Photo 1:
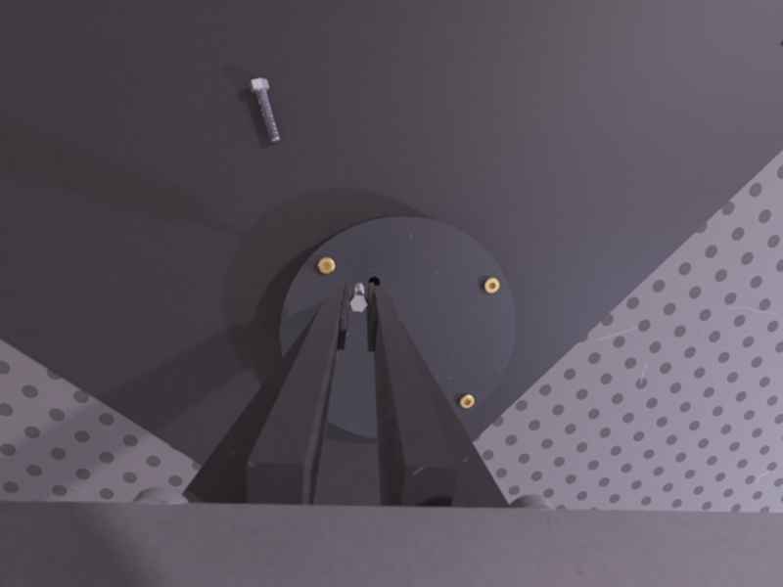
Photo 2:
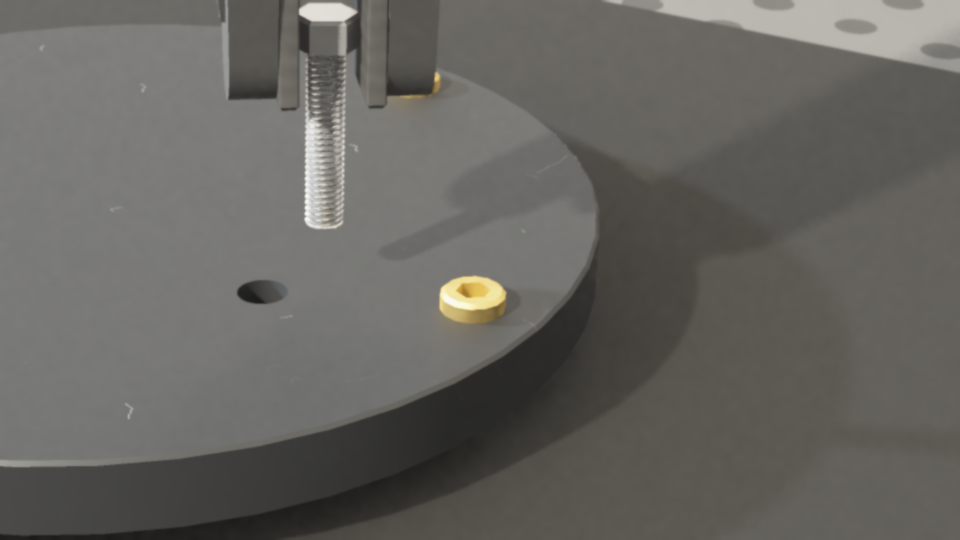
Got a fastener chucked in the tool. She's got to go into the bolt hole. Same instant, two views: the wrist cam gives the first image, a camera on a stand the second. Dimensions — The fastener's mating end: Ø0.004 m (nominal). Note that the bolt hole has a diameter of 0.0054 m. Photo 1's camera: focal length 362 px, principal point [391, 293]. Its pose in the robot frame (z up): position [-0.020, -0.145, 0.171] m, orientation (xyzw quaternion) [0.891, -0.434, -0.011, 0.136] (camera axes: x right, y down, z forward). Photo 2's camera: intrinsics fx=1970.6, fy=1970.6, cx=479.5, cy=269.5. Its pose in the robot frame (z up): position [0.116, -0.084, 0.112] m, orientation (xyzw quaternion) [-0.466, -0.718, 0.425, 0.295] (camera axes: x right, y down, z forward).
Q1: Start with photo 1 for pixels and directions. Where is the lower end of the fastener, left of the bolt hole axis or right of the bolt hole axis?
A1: left
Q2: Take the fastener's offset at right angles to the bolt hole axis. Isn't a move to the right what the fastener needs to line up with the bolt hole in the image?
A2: Yes
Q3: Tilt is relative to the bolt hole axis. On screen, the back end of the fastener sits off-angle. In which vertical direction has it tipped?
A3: Down
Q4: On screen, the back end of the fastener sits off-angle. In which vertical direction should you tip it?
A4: Up
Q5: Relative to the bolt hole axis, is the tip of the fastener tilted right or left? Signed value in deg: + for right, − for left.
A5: 1
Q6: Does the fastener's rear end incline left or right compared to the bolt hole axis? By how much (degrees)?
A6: left, 1°
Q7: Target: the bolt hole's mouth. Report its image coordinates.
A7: [374, 282]
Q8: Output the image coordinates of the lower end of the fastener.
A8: [359, 287]
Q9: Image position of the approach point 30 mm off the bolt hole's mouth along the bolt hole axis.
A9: [378, 300]
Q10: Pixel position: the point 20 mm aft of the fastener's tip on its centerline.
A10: [358, 301]
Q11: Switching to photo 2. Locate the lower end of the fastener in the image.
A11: [324, 222]
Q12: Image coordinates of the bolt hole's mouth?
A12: [262, 291]
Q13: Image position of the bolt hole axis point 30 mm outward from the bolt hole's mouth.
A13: [255, 21]
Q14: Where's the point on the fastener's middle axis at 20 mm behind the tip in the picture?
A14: [326, 39]
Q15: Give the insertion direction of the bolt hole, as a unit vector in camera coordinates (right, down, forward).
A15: [-0.03, 0.89, 0.46]
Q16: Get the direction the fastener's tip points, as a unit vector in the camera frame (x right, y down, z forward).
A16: [-0.04, 0.90, 0.43]
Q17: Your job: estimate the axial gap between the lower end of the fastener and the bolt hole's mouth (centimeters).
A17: 0.72 cm
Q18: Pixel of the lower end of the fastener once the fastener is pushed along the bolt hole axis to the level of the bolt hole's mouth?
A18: [324, 283]
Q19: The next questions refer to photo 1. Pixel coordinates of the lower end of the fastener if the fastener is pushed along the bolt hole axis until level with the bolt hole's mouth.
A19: [359, 283]
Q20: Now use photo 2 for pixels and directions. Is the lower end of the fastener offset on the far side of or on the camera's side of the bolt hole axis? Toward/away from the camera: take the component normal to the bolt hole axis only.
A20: far side
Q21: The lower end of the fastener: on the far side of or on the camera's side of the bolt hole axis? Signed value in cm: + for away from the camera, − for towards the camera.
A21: 0.17
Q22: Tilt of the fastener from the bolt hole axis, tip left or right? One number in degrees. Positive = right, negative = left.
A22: -1
